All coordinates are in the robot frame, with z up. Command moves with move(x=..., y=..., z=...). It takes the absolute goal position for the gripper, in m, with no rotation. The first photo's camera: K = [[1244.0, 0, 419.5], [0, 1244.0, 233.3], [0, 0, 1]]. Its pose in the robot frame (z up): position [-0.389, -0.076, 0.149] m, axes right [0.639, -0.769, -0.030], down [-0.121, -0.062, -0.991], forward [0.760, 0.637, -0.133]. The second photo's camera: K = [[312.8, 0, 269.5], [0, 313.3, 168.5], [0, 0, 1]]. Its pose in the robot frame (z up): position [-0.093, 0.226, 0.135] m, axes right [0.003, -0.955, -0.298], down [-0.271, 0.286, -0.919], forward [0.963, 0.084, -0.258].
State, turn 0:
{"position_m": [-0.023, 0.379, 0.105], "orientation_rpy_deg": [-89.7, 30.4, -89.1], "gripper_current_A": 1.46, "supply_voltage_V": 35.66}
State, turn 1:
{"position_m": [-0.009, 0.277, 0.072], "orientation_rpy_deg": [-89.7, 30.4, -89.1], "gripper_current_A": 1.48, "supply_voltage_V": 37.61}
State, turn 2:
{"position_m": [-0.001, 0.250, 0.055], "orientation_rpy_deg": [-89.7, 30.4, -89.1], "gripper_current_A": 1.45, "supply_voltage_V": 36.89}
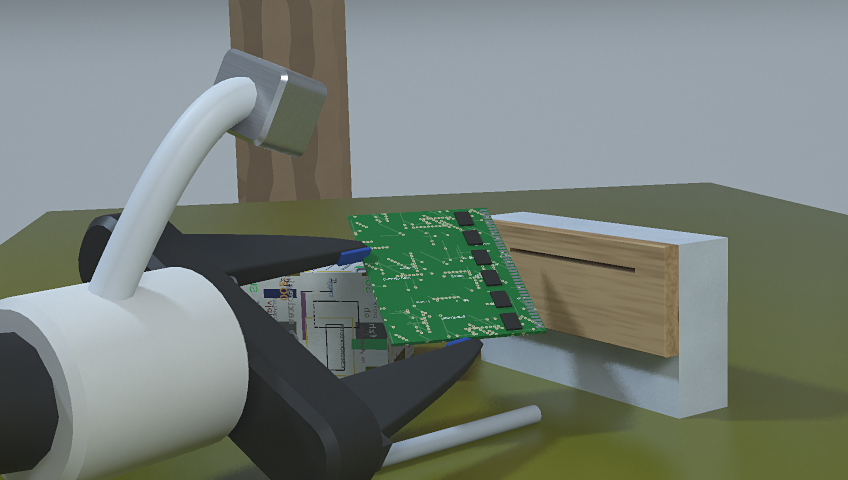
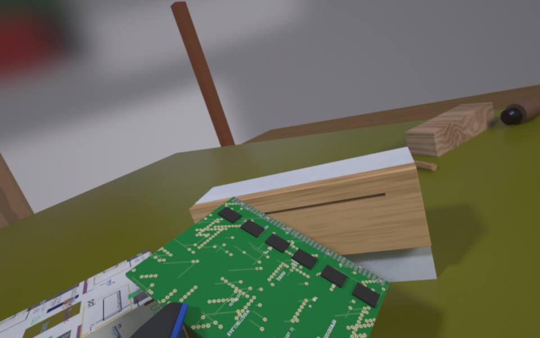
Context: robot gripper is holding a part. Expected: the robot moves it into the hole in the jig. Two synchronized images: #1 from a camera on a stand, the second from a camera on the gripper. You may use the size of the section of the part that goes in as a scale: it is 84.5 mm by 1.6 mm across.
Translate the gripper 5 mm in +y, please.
move(x=-0.001, y=0.255, z=0.055)
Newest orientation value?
[-89.7, 30.4, -89.1]
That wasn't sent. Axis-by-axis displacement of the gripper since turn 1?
[0.008, -0.027, -0.017]
